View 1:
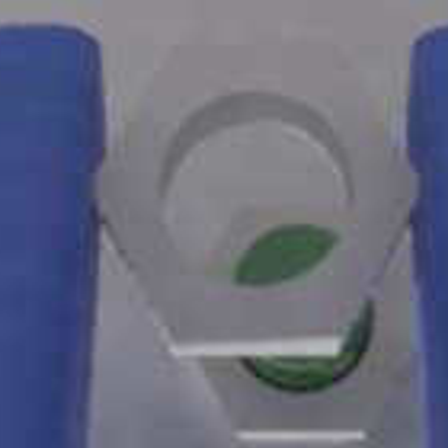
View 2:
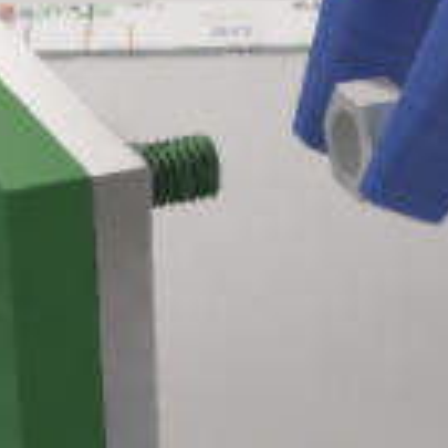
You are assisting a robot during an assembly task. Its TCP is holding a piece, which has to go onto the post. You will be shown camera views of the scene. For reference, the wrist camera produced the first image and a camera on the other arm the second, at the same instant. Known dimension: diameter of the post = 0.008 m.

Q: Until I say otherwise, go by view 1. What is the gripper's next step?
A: Shift the piece 1.7 mm to the right and 1.4 mm toward the bottom of the picture. Then guide it straight on.

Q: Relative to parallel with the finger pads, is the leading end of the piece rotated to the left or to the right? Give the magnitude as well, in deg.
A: 0 deg

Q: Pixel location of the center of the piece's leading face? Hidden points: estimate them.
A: (256, 214)

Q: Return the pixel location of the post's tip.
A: (298, 295)

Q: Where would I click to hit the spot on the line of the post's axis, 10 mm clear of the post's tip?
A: (295, 270)

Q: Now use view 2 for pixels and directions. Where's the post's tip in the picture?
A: (209, 165)

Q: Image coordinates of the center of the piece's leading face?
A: (346, 143)

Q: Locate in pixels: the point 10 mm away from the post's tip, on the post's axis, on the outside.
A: (285, 150)

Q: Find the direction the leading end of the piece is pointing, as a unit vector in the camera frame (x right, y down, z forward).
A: [-0.92, 0.17, -0.34]

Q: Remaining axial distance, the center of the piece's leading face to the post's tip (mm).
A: 19.0 mm

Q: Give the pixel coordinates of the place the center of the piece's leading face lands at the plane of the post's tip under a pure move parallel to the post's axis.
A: (203, 170)

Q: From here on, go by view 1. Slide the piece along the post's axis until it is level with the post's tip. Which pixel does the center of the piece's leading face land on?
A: (267, 269)
